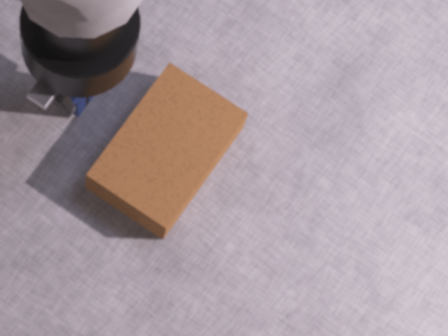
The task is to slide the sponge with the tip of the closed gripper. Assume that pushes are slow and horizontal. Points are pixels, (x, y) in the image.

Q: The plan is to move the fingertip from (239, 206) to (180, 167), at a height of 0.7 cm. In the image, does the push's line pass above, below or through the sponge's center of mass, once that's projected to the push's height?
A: Through it

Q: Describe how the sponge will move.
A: It slides along with almost no turn.
